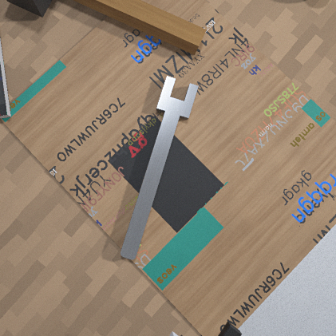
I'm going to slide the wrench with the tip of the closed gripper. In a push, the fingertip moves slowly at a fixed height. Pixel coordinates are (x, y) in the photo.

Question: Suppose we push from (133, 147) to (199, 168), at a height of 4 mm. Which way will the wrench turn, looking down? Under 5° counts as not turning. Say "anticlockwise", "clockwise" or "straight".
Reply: clockwise
